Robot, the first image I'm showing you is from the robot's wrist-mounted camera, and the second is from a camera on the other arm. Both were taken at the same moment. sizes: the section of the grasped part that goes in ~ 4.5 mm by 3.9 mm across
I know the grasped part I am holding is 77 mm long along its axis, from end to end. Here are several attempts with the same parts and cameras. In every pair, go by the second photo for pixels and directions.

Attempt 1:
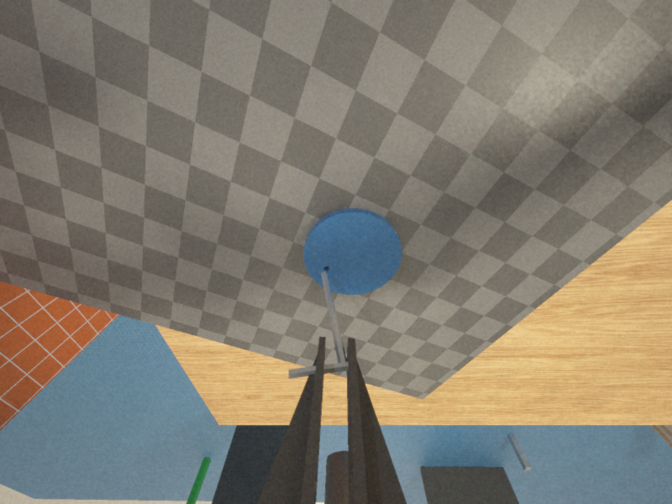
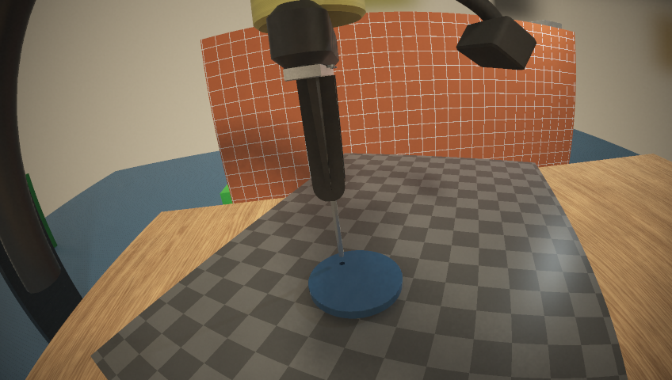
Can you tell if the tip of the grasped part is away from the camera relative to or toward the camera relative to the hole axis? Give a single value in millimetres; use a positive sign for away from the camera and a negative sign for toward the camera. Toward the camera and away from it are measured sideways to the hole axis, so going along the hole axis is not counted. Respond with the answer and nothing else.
2
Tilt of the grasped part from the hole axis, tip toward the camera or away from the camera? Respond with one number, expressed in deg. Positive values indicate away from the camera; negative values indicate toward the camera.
11
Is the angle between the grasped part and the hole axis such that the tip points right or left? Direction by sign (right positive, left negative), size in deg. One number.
1
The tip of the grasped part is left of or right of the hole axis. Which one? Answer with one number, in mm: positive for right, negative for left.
0
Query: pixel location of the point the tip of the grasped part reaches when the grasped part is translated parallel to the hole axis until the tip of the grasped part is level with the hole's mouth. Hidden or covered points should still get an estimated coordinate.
[342, 262]
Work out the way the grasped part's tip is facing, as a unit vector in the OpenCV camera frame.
[0.11, 0.83, 0.55]

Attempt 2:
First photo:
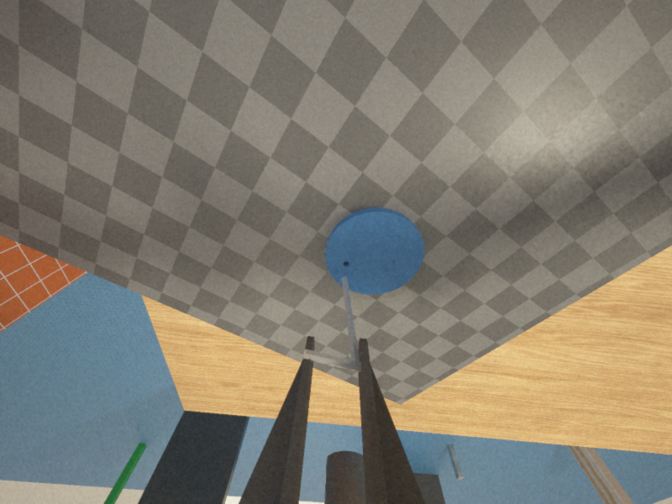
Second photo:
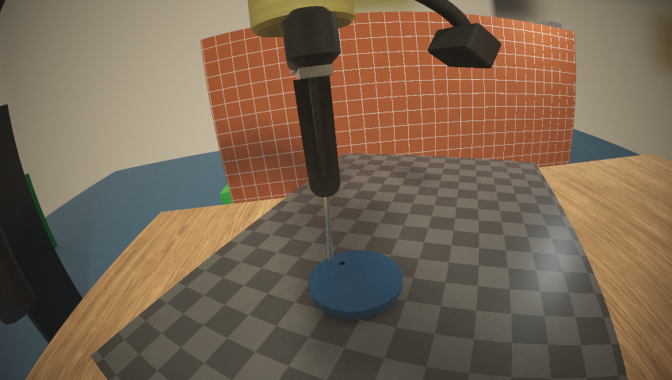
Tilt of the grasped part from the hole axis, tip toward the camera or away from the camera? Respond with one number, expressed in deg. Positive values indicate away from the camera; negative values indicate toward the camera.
3
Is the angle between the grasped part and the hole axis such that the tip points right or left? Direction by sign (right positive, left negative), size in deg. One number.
-4
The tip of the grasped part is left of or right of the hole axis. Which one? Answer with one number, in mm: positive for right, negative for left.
-9
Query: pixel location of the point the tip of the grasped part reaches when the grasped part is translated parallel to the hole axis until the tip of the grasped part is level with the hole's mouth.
[331, 264]
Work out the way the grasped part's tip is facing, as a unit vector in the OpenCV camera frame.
[0.03, 0.90, 0.44]

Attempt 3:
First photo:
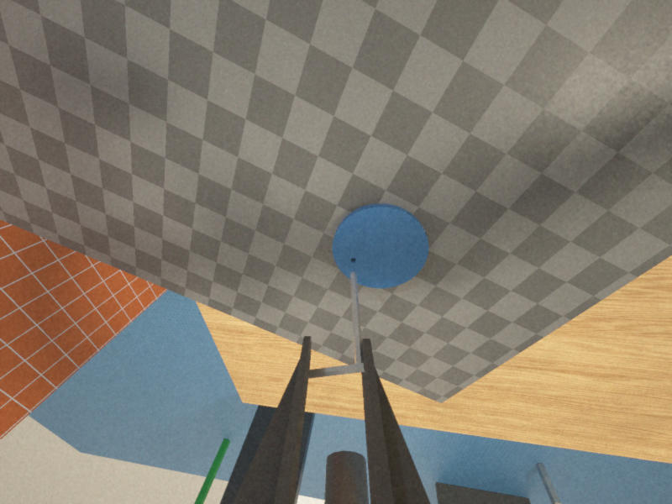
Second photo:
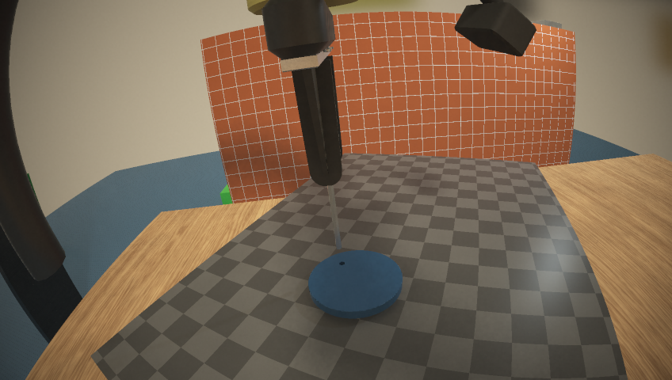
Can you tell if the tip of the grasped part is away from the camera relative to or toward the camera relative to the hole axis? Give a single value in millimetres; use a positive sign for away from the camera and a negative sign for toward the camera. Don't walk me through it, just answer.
-1
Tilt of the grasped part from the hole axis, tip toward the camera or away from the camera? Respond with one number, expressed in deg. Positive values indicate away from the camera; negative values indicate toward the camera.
7
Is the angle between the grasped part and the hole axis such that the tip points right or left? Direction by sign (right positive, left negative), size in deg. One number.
1
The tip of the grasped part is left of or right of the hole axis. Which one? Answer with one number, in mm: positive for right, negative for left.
-1
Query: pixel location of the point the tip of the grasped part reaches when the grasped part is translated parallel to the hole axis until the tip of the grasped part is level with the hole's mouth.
[341, 264]
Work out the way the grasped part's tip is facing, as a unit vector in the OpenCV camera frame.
[0.11, 0.86, 0.50]

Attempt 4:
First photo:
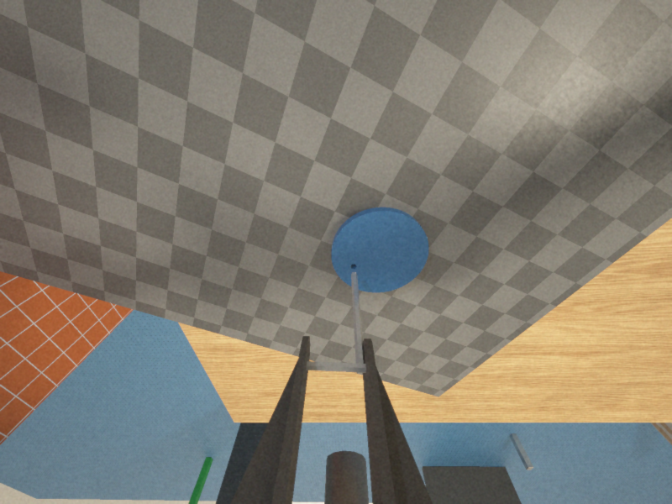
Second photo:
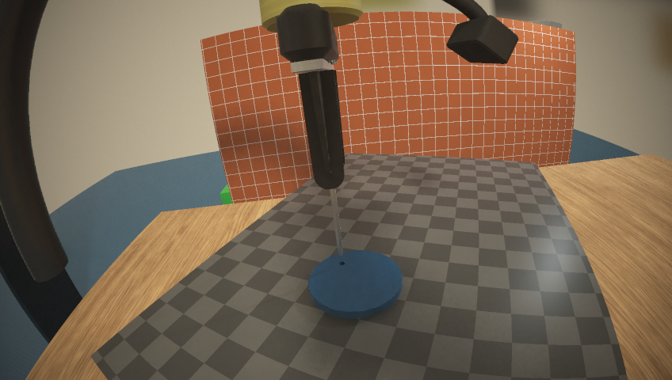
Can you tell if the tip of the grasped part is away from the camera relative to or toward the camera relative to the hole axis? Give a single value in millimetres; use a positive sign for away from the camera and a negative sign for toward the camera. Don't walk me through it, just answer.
0
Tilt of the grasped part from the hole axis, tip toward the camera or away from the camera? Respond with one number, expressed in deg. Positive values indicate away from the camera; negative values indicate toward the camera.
0
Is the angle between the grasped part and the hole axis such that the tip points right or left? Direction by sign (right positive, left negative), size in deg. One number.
0
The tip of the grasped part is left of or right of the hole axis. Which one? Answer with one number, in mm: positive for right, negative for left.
0
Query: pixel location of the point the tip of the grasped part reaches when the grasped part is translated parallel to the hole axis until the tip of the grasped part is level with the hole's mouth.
[341, 263]
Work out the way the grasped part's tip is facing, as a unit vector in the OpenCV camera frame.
[0.11, 0.91, 0.39]
